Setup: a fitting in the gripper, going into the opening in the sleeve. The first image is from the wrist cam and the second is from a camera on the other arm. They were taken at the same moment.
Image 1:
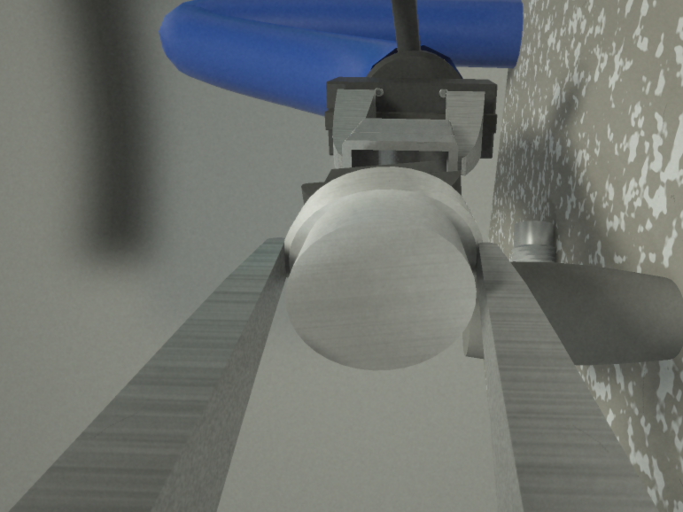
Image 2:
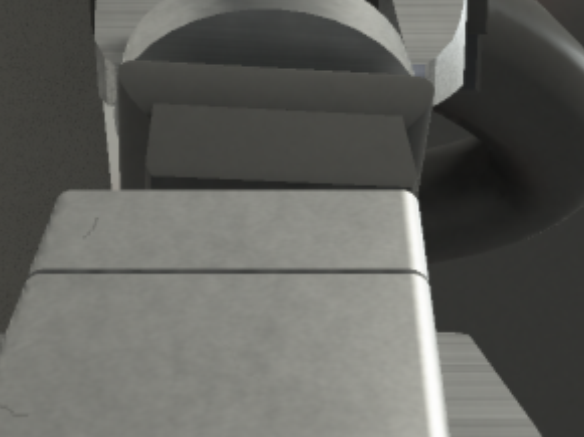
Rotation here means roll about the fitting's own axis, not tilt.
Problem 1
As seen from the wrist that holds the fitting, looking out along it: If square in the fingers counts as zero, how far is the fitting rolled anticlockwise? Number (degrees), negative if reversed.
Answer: 5
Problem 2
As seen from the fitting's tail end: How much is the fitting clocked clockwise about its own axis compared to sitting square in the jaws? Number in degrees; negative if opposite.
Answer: -5
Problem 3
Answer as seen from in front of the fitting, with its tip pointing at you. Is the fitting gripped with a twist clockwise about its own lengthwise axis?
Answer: Yes
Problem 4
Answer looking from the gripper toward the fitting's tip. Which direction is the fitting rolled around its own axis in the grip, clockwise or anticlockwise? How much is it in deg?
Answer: 5 degrees anticlockwise
